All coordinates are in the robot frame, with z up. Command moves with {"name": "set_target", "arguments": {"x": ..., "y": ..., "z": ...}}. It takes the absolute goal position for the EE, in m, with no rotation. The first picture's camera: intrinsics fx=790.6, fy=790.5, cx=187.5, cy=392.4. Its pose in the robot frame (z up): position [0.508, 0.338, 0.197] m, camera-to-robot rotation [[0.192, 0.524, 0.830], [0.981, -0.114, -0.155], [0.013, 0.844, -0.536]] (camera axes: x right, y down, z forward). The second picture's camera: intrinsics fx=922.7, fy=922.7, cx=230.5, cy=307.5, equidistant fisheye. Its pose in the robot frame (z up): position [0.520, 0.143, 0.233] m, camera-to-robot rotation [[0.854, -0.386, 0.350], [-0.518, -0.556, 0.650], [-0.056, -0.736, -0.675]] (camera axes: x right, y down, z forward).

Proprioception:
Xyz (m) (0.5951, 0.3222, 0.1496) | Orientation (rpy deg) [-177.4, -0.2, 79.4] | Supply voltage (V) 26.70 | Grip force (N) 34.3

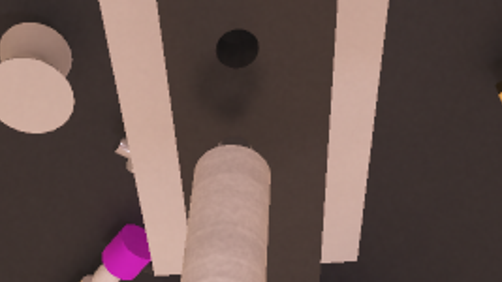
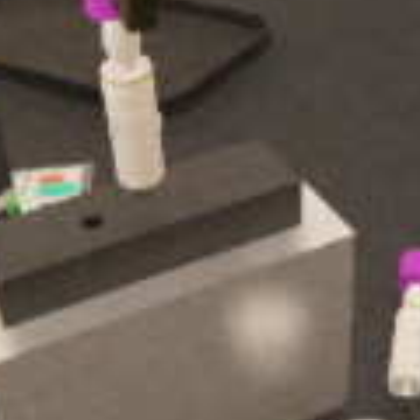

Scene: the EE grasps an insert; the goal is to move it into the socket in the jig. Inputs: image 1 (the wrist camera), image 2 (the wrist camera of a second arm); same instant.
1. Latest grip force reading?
34.3 N

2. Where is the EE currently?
(0.5951, 0.3222, 0.1496)
